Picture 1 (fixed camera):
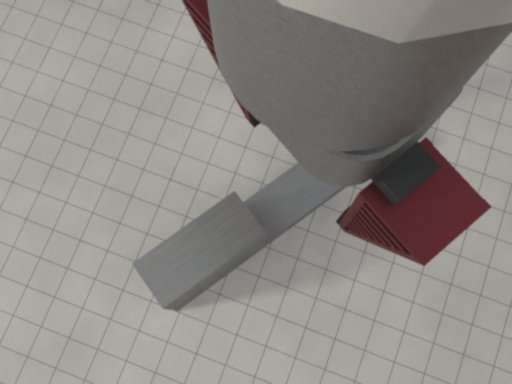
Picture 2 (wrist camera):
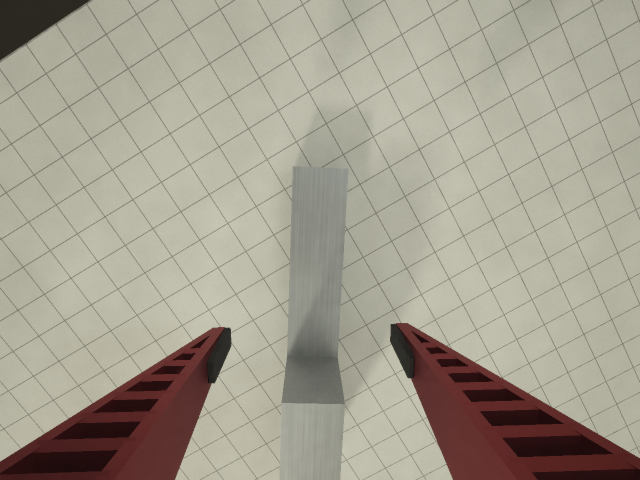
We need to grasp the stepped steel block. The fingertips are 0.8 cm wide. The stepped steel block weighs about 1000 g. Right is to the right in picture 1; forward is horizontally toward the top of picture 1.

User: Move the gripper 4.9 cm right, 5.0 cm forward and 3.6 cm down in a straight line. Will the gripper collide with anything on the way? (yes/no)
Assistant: no
